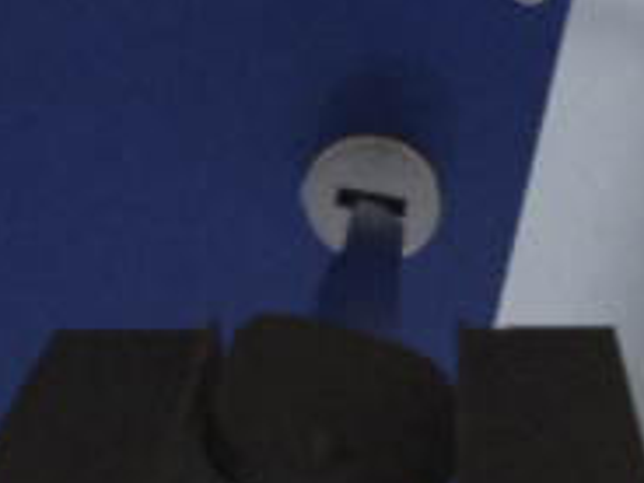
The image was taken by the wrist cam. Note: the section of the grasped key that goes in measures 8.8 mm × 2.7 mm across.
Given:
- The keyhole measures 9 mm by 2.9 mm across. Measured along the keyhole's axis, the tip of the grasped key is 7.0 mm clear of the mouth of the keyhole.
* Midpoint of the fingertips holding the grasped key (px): [342, 396]
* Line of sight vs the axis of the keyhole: 27 degrees
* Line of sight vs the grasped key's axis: 28 degrees
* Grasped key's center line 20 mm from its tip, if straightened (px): [345, 300]
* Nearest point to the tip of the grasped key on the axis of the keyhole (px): [365, 227]
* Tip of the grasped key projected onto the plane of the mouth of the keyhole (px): [374, 187]
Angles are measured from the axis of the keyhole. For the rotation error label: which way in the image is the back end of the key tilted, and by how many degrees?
Right, 3°
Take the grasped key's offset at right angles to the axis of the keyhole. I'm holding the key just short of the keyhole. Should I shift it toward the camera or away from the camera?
I should shift it away from the camera.
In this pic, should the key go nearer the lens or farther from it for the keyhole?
Farther
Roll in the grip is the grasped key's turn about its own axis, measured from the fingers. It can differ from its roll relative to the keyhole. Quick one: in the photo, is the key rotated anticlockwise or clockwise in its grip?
It's rotated clockwise in its grip.
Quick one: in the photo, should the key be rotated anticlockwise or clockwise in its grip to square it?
It should be rotated anticlockwise in its grip.
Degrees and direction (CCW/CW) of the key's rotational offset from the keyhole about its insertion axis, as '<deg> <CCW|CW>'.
9 CW
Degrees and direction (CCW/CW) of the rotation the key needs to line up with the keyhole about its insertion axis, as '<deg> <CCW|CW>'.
9 CCW
